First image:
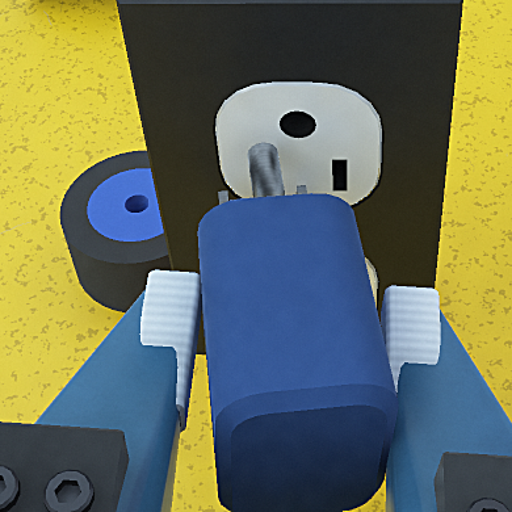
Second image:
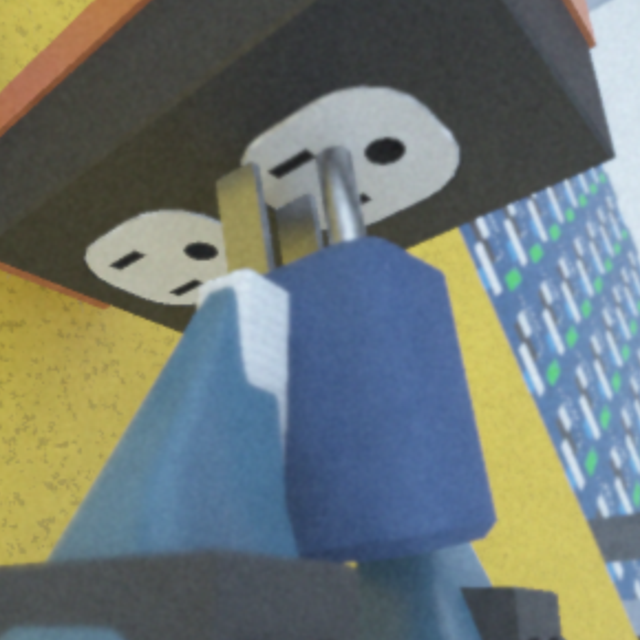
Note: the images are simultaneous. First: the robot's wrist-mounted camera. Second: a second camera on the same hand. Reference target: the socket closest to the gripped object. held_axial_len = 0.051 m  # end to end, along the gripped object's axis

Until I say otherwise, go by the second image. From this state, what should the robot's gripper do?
Tilt the gripped object's tail end 7 degrees to the left and 9 degrees toward the viewer, pivoting on its leading end. Twist it 4 degrees anticlockwise, as seen from its tail end. Shift the gripped object 7.3 mm to the right and 2.0 mm away from the viewer. Then push it straight in.
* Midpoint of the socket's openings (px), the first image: (299, 152)
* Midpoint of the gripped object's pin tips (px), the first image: (262, 178)
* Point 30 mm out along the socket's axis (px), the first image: (287, 306)
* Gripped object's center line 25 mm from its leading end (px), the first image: (281, 302)
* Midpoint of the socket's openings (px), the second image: (350, 170)
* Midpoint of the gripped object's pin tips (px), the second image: (296, 171)
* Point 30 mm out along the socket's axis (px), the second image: (363, 371)
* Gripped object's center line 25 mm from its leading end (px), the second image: (325, 348)
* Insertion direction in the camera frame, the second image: [-0.04, -0.92, 0.38]
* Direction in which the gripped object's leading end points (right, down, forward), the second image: [-0.16, -0.96, 0.24]
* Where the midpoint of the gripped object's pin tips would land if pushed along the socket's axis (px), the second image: (296, 163)
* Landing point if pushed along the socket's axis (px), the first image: (262, 171)

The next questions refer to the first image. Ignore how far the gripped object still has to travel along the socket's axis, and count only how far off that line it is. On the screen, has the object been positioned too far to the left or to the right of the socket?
It has been positioned too far to the left.

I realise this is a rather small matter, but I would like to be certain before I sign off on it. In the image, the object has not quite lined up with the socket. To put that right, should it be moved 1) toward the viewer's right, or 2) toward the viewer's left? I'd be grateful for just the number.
1

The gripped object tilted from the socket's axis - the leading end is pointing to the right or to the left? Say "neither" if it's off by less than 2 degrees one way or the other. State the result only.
Left

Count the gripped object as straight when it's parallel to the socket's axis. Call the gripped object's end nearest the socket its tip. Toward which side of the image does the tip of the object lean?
Left
